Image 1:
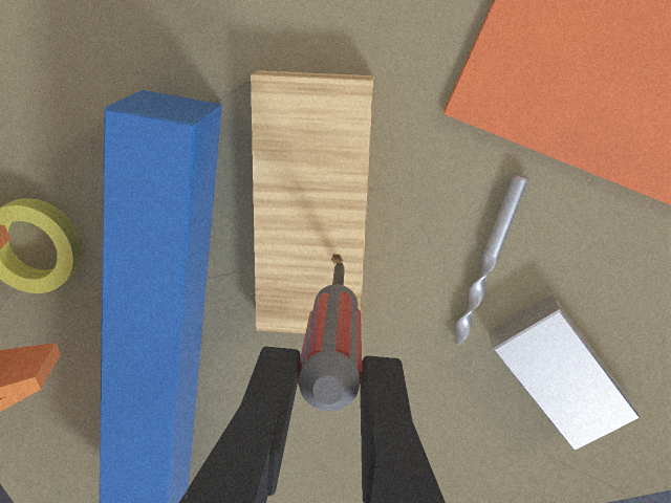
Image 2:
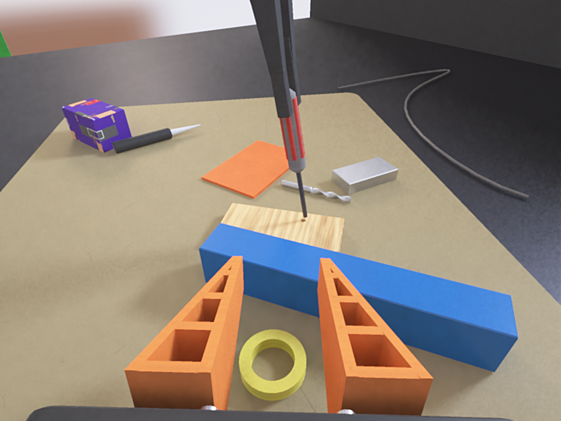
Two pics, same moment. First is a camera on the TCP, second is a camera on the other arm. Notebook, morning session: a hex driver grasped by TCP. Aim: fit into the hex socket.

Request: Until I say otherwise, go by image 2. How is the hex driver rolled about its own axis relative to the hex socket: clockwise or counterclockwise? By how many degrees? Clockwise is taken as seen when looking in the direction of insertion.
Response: clockwise, 3 degrees
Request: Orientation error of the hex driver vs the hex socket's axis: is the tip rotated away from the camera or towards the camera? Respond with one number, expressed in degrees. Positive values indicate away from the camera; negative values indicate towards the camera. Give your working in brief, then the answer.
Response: If it were straight, the hex driver would be seen about 52° from end-on
It's seen about 57° from end-on
Its rear end leans 57 - 52 = 5° away from the camera, so its tip points towards the camera
Final answer: -5
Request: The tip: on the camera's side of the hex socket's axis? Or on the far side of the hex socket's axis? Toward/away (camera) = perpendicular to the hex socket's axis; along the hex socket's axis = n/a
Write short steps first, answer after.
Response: Image 2: tip at (305, 216), hex socket at (303, 220)
Image 1: tip at (339, 266), hex socket at (336, 259)
Let g be the gap along the axis, d the offset away from image 2's camera, and s the offset to the right in image 2
s ≈ 1.6 mm
In image 2 it looks 2.3 mm out along the axis: 0.78 g + 0.63 d = 2.3
In image 1 it looks 1.4 mm across the axis (right is positive): 0.95 d + 0.31 s = 1.4
Solving: g = 2.2 mm, d = 1.0 mm
Final answer: far side
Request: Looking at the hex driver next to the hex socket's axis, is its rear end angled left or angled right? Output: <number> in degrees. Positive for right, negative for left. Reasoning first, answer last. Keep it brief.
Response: Tip at (305, 216)
50 mm back along its center line: (294, 150)
If it were straight, that would be at (308, 152)
The difference has a component of 13.7 px left
At about 1.63 px/mm, that's 13.7 / 1.63 = 8.4 mm
Its rear end leans asin(8.4 / 50) = 10° that way, so its tip points right
Final answer: -10
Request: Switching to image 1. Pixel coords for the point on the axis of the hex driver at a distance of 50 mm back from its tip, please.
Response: (334, 320)
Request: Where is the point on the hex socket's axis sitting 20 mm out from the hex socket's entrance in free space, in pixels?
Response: (330, 288)
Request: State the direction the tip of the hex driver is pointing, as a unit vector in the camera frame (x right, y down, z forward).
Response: [0.03, -0.23, 0.97]
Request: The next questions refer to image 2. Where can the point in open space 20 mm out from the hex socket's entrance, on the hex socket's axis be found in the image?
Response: (304, 196)
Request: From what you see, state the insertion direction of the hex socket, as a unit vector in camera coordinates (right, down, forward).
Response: [0.01, 0.80, 0.61]
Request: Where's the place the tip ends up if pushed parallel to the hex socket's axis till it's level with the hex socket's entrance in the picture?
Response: (305, 219)
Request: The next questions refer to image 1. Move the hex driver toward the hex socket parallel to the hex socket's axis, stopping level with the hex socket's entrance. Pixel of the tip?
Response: (340, 263)
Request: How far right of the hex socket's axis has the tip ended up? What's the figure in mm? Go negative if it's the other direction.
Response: 1.4
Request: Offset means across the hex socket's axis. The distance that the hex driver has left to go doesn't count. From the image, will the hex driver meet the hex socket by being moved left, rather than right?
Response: Yes
